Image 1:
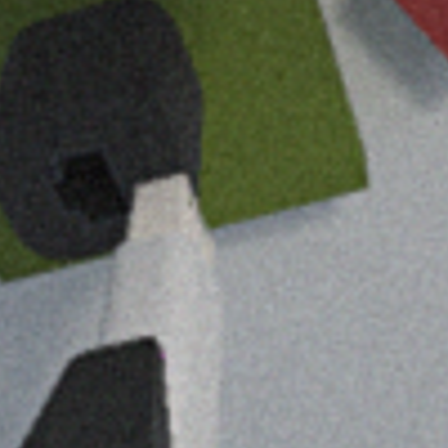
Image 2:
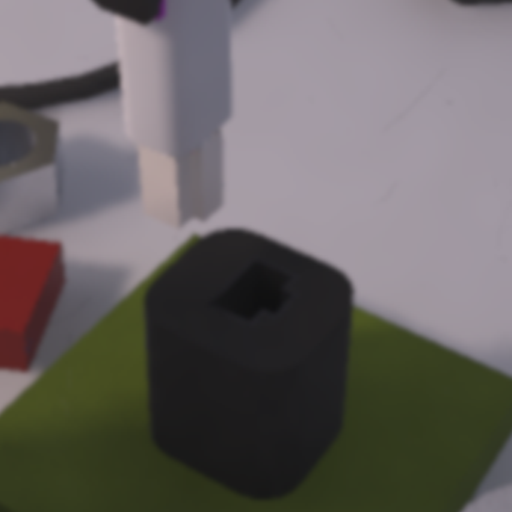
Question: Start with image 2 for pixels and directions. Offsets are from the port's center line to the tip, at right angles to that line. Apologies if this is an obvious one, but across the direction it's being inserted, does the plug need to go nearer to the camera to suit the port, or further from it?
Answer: nearer
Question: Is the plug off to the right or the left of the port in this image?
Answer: The left
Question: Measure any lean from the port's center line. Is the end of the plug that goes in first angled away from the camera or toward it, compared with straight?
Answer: away
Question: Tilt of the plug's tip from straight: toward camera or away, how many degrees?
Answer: Away, 2°
